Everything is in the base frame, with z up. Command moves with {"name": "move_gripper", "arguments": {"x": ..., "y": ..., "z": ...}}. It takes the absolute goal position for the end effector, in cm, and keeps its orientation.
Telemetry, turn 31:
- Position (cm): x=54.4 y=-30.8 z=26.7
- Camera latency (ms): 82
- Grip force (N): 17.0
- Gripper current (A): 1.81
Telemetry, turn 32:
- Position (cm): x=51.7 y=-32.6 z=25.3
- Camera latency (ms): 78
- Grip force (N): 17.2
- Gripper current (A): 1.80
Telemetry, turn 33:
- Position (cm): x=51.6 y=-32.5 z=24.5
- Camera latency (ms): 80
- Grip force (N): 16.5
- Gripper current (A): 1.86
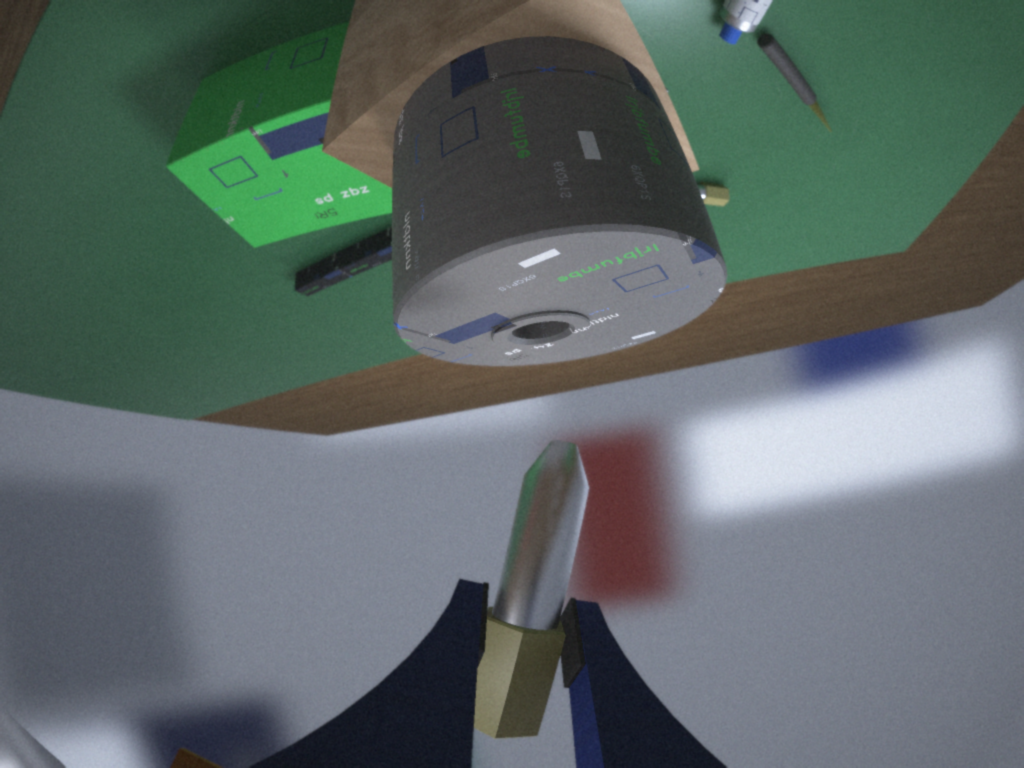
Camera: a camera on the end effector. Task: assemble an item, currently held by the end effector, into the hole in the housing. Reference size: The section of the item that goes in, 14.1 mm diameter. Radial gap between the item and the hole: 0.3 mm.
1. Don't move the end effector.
{"name": "move_gripper", "arguments": {"x": 51.6, "y": -32.5, "z": 24.5}}

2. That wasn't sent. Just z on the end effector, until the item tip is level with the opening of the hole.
{"name": "move_gripper", "arguments": {"x": 51.6, "y": -32.5, "z": 21.6}}

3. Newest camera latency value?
80 ms

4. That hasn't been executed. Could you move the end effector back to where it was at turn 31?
{"name": "move_gripper", "arguments": {"x": 54.4, "y": -30.8, "z": 26.7}}
